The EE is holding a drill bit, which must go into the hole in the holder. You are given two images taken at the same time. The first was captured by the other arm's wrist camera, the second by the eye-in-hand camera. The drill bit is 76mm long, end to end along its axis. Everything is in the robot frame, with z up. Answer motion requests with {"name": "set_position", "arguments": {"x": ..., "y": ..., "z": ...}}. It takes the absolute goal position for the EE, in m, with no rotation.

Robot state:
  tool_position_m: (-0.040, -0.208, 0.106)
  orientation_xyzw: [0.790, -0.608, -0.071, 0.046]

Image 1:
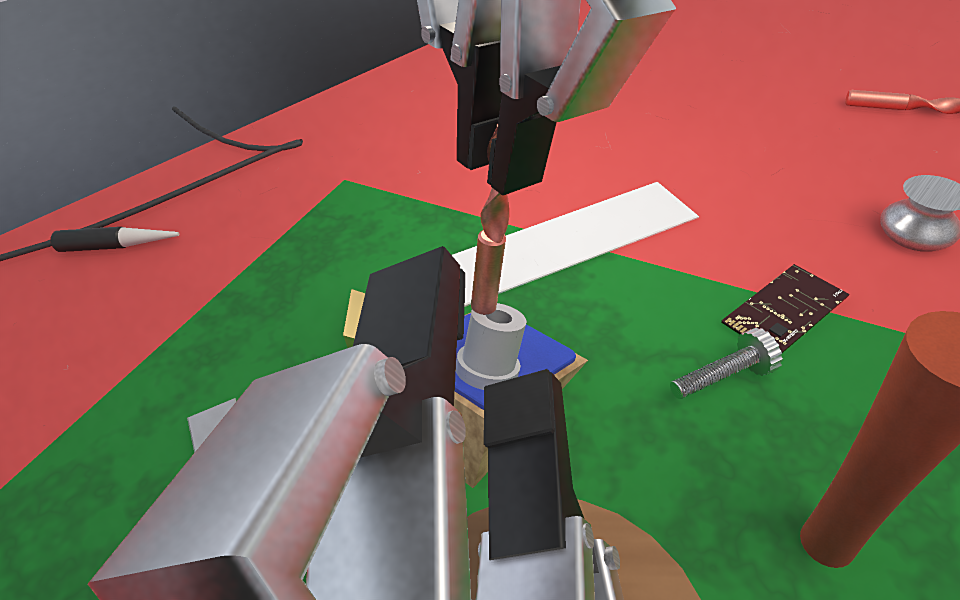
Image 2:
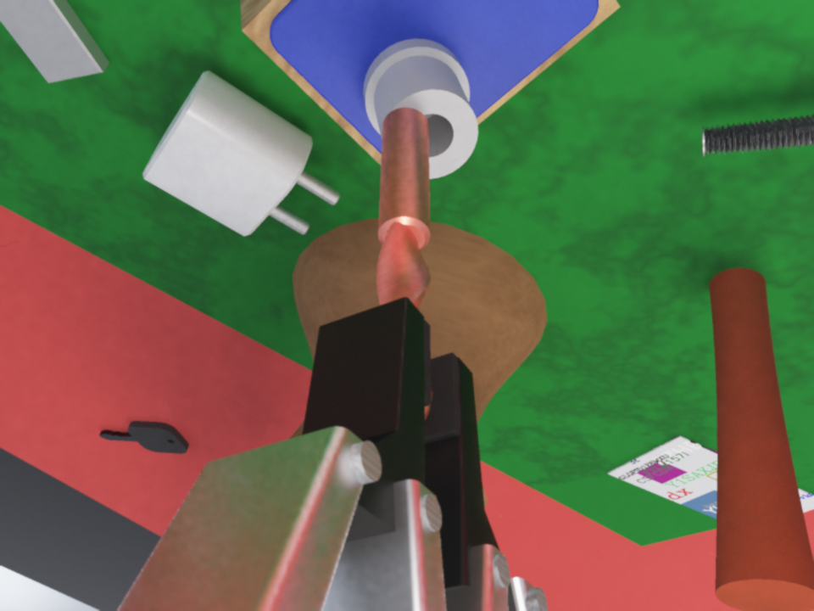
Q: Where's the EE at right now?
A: (-0.040, -0.208, 0.106)
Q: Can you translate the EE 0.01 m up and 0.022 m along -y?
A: {"name": "set_position", "arguments": {"x": -0.040, "y": -0.230, "z": 0.116}}
